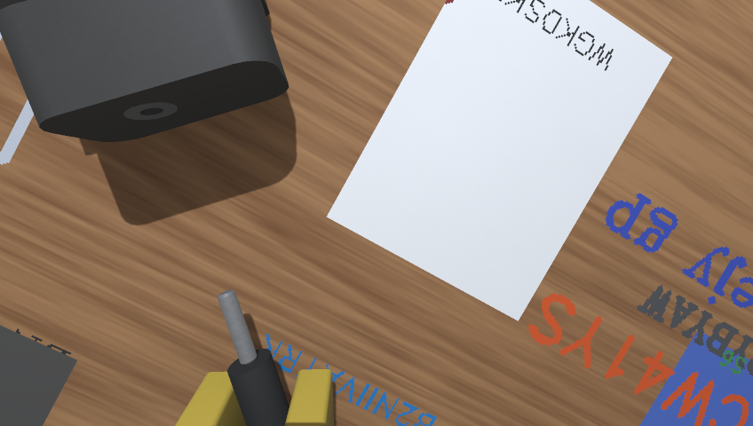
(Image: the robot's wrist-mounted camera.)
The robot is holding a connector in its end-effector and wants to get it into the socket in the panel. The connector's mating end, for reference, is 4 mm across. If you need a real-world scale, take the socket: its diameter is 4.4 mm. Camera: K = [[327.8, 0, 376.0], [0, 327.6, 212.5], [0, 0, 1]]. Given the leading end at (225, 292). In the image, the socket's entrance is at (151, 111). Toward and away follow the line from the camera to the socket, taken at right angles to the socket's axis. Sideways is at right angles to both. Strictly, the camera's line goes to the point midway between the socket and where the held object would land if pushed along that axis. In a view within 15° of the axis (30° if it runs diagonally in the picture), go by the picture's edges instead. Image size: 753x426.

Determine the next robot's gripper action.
Swing the connector's tail end 2° nearer to the camera, pivoting on its leading end. Move the connector 1.1 mm to the left and 3.0 mm nearer to the camera. Then slide it straight in.
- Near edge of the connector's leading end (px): (226, 293)
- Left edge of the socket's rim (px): (139, 113)
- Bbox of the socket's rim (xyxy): [139, 107, 163, 115]
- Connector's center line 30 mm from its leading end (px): (264, 404)
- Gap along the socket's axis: 42.6 mm
